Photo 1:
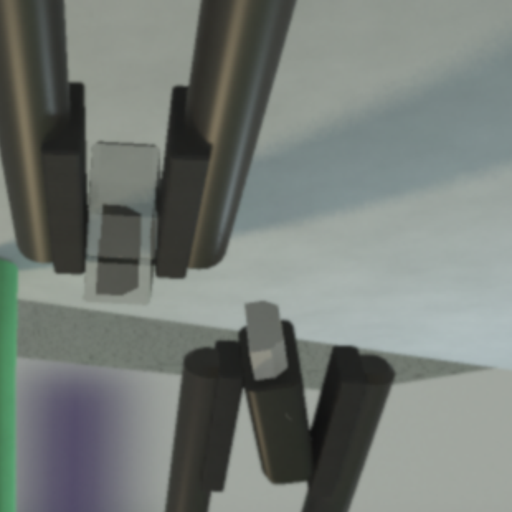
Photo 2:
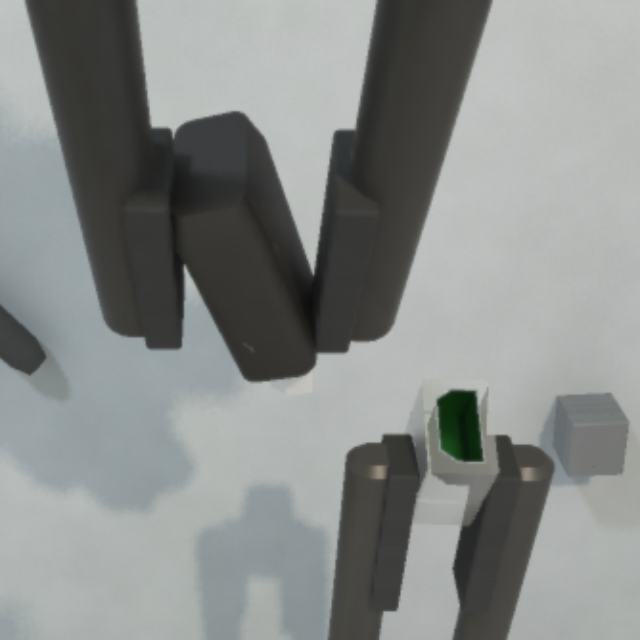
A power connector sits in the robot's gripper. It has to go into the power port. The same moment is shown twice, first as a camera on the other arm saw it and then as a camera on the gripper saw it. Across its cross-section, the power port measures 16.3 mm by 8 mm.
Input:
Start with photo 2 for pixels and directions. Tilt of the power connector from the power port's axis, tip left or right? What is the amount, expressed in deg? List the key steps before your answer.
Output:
Tip at x=292, y=358
50 mm back along its center line: x=209, y=165
If it were straight, that would be at x=319, y=150
The difference has a component of 101.5 px left
At about 7.06 px/mm, that's 101.5 / 7.06 = 14.4 mm
Its tail end leans asin(14.4 / 50) = 17° that way, so its tip points right
=> 17° right
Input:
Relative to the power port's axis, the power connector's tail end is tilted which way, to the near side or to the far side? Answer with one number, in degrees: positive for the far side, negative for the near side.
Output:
-6
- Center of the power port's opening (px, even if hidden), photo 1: x=117, y=266
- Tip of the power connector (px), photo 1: x=263, y=324
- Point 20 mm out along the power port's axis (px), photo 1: x=112, y=332
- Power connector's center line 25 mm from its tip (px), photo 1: x=276, y=394
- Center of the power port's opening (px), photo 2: x=459, y=425
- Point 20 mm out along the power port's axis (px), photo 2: x=484, y=366
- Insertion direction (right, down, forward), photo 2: [0.00, 0.49, 0.87]
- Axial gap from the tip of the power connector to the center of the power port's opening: 17.0 mm
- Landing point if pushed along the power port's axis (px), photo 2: x=285, y=408
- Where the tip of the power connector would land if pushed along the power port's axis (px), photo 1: x=279, y=268
